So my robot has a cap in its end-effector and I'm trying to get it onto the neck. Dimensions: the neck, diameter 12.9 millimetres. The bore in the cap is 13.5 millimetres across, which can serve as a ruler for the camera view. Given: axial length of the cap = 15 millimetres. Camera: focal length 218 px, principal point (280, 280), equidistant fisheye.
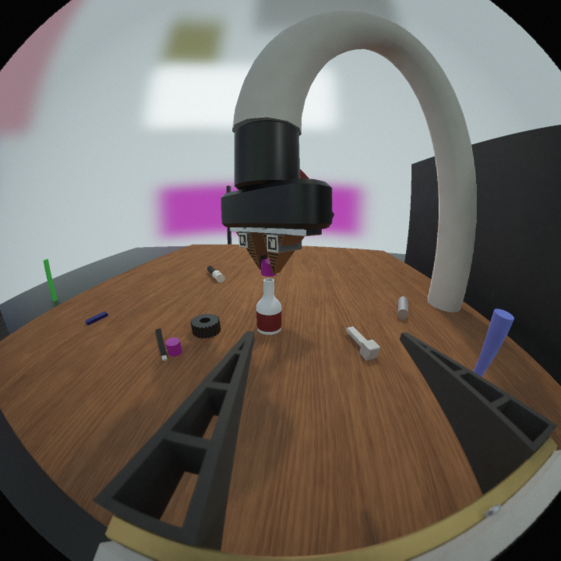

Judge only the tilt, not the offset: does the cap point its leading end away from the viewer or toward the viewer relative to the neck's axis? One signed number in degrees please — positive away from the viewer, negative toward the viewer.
+5

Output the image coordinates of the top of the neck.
(268, 279)

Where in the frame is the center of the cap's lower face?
(268, 273)

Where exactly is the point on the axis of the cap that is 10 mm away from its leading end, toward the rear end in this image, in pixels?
(268, 265)

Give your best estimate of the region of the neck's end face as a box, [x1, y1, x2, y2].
[263, 278, 274, 281]

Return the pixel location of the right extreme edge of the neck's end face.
(274, 279)

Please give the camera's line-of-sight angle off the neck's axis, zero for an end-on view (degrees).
71°

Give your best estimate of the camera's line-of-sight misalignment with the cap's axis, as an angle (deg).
68°

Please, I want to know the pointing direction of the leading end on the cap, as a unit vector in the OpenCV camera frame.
[-0.08, 0.91, 0.40]

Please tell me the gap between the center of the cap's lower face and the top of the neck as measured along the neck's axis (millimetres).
11.4 mm

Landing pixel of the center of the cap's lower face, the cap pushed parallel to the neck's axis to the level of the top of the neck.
(268, 283)
